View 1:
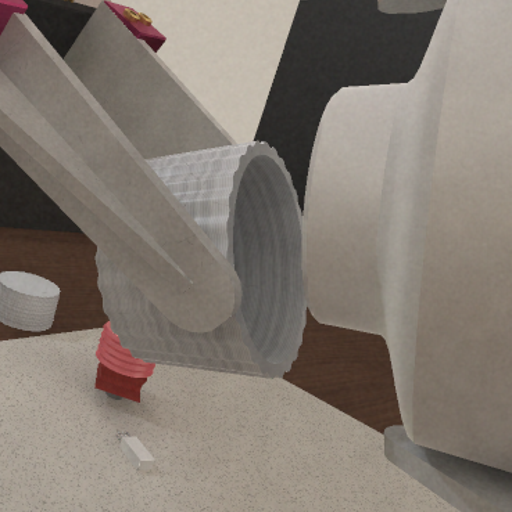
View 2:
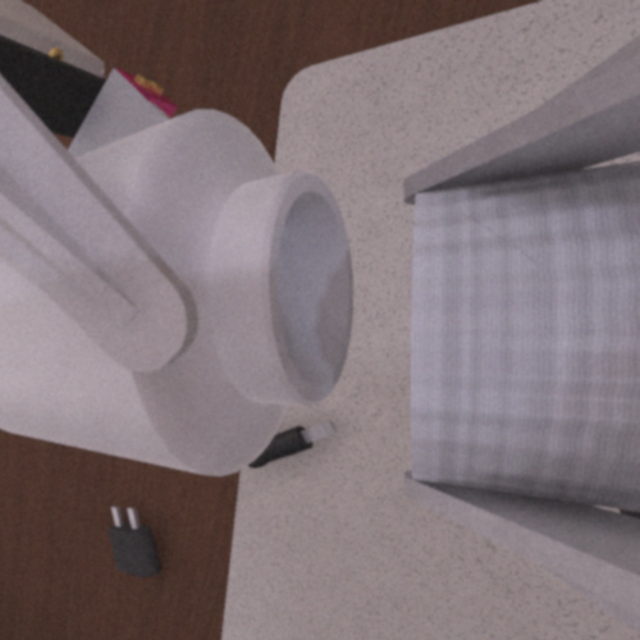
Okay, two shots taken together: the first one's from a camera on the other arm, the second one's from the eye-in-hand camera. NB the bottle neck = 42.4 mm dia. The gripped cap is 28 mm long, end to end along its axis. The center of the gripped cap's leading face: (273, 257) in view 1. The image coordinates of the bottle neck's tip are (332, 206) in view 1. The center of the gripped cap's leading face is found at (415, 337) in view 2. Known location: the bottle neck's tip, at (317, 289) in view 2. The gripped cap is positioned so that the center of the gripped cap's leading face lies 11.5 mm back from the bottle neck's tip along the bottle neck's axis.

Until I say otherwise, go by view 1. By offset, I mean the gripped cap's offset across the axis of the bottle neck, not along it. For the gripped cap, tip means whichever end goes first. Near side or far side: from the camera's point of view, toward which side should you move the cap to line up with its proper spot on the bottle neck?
Near side
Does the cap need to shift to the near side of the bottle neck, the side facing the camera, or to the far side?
near
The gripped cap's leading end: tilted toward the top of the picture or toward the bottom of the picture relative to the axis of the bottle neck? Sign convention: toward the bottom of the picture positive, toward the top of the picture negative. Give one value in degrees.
-9
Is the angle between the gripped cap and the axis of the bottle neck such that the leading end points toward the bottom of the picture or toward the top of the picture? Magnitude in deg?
Up, 9°
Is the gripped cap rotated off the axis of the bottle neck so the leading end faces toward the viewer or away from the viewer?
Toward
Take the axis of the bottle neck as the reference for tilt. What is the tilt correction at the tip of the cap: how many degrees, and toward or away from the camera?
2° away from the camera
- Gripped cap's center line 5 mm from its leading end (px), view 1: (249, 257)
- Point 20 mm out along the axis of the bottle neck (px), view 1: (219, 199)
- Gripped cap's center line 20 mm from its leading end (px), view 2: (582, 336)
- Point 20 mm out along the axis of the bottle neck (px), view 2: (466, 277)
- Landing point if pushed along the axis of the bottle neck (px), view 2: (341, 337)
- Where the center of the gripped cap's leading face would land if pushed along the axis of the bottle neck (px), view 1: (337, 265)
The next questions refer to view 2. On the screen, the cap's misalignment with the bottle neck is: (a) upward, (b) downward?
(b) downward
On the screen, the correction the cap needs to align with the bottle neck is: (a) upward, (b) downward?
(a) upward
